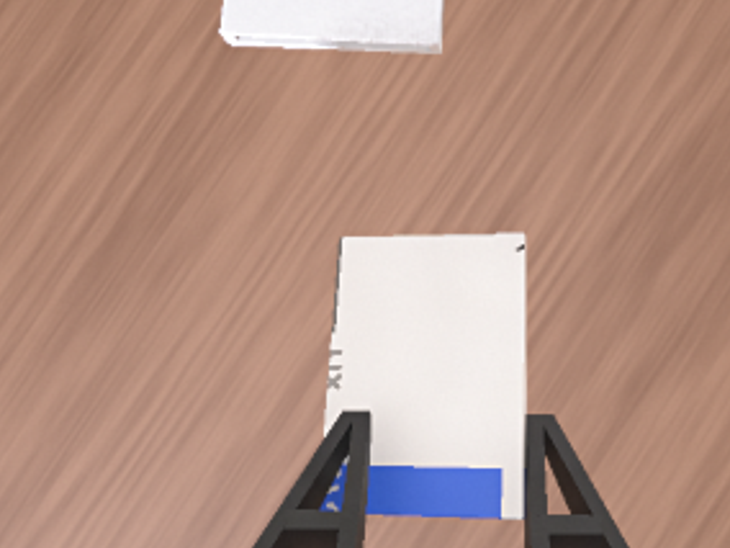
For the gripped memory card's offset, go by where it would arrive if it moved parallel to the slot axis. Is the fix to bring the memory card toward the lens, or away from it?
Toward the lens, 3 mm.
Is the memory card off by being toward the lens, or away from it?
Away from the lens, 3 mm.
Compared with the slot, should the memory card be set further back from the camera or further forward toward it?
Further forward
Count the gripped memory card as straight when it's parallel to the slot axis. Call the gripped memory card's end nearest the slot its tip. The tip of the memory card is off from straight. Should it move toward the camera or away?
toward
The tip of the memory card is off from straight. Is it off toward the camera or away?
away
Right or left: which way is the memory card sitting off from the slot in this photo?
right
